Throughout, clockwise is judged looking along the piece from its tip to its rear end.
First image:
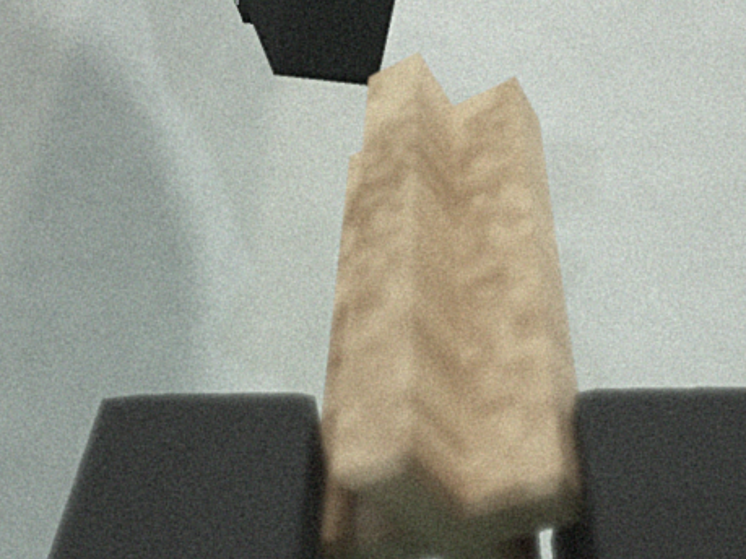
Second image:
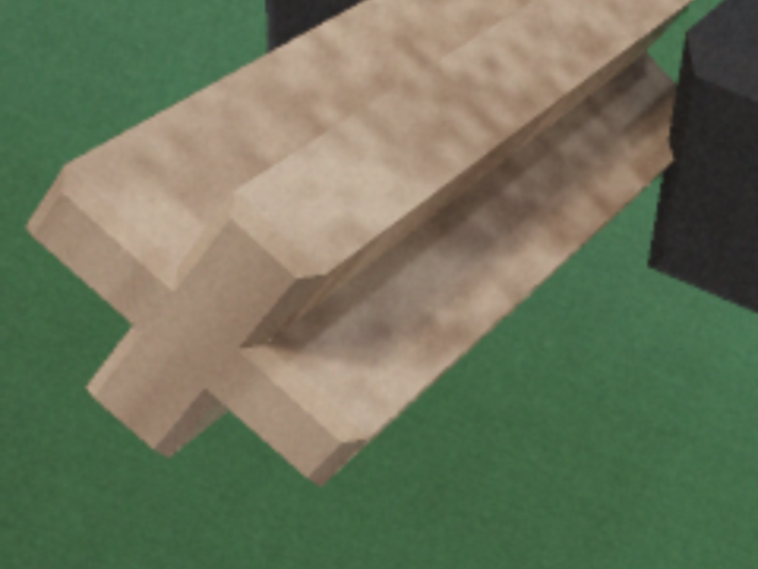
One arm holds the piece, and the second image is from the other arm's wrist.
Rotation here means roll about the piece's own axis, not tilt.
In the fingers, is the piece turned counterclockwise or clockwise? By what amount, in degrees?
Clockwise, 28.6°

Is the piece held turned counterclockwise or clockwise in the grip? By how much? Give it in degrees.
Clockwise, 28.6°
